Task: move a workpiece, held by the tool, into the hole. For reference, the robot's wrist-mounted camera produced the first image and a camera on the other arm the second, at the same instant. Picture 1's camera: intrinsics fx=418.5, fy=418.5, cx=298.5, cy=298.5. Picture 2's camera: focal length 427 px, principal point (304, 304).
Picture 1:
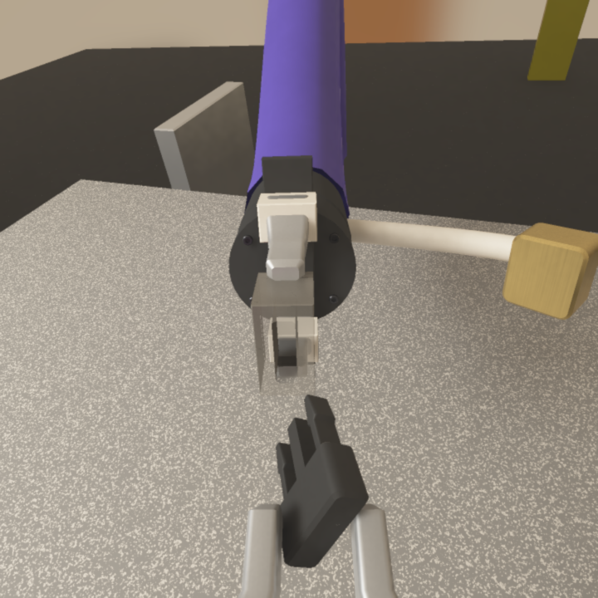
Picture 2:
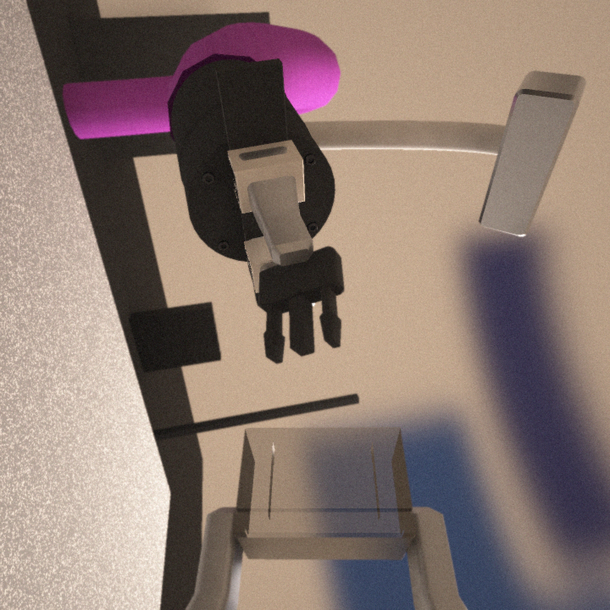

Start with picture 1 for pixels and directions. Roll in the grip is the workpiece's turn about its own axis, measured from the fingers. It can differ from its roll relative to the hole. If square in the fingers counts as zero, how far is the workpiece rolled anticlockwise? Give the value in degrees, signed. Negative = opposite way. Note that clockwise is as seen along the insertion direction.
-27
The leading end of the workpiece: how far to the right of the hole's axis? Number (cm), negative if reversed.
0.63
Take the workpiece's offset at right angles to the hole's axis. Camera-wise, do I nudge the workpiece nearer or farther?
nearer
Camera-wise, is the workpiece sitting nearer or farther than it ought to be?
farther
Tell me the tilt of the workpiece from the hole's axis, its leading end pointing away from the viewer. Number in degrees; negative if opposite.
-1
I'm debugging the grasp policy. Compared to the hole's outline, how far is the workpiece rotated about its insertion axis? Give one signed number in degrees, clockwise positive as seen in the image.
27°
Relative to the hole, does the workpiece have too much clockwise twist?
Yes.
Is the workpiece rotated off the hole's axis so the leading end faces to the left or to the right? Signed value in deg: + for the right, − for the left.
-11
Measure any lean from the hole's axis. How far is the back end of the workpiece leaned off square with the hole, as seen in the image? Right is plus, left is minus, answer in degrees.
11°
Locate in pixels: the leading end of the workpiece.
(300, 423)
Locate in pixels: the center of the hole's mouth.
(285, 353)
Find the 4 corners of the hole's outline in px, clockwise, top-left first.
(271, 321), (295, 321), (297, 383), (275, 383)
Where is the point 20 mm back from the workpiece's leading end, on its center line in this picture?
(313, 480)
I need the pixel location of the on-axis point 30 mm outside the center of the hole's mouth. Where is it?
(280, 414)
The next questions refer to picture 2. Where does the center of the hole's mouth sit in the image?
(322, 444)
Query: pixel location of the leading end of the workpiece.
(302, 351)
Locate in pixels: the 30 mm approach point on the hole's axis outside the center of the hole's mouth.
(321, 358)
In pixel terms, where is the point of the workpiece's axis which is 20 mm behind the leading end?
(300, 298)
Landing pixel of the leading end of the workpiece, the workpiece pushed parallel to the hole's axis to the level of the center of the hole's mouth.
(300, 435)
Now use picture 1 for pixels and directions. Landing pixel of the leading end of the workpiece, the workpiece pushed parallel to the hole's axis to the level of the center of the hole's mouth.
(301, 366)
